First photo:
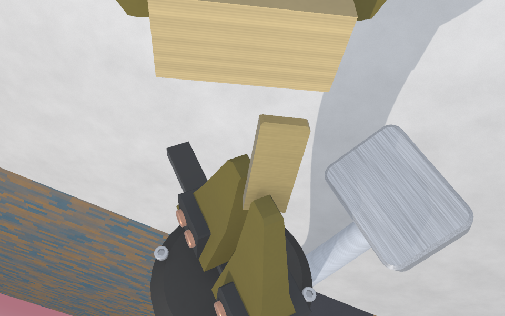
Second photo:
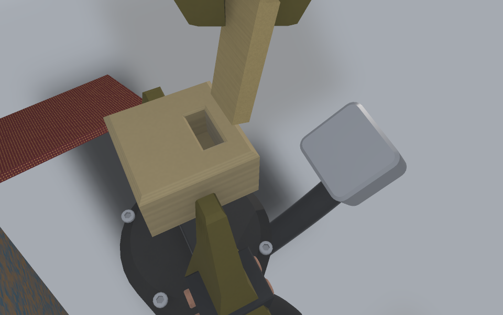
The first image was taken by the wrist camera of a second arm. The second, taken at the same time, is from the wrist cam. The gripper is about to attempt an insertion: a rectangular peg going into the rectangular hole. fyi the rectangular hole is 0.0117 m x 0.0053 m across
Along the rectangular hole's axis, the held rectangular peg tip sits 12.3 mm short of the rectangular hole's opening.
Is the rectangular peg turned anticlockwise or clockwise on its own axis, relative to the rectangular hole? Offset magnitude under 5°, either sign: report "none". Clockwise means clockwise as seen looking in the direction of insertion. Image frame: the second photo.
none
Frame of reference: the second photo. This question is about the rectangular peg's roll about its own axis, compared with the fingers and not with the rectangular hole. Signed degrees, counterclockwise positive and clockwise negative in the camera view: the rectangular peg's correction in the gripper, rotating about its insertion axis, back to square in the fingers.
-27.0°
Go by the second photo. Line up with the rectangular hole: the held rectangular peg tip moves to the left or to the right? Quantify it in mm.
Left, 5.9 mm
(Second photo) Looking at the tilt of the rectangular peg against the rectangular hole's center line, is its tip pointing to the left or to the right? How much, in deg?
Left, 12.2°
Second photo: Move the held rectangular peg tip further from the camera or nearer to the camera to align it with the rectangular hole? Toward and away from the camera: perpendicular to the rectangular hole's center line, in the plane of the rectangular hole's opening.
Further
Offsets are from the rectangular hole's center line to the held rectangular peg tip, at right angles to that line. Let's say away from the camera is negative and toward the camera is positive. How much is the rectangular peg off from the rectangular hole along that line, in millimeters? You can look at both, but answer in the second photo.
+6.6 mm
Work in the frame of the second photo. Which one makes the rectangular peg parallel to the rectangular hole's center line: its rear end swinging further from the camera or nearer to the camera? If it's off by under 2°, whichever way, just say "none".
Nearer
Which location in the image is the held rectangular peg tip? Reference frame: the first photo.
(285, 120)
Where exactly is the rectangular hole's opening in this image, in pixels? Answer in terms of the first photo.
(251, 58)
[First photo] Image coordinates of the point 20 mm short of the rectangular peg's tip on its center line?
(267, 189)
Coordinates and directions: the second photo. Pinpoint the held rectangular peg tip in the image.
(228, 109)
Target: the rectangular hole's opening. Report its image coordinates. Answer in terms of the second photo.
(203, 127)
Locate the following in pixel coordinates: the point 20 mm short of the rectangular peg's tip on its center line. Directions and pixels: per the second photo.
(247, 18)
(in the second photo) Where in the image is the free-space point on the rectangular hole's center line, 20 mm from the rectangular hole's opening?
(194, 61)
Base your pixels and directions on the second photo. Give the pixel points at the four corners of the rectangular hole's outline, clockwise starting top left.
(184, 114), (204, 107), (224, 140), (203, 148)
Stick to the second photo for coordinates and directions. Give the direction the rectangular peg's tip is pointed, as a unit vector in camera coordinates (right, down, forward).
[-0.20, 0.69, 0.69]
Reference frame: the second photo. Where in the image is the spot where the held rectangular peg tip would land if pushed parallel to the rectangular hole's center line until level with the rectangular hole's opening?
(231, 146)
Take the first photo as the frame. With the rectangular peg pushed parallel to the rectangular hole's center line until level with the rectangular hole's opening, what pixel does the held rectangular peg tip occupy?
(298, 75)
